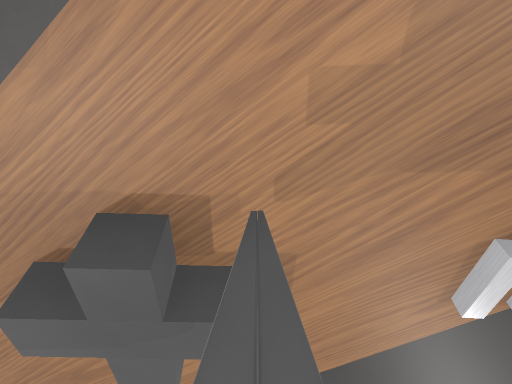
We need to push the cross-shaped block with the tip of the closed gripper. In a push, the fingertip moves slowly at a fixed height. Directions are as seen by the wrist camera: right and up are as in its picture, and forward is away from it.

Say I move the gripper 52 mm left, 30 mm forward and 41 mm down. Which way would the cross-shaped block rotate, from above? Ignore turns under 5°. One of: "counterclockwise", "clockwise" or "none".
none
